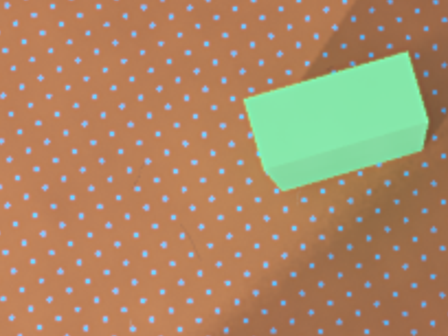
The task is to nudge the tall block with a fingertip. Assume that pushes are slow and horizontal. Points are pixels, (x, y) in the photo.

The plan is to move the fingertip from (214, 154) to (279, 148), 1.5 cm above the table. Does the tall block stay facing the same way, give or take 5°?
Yes.
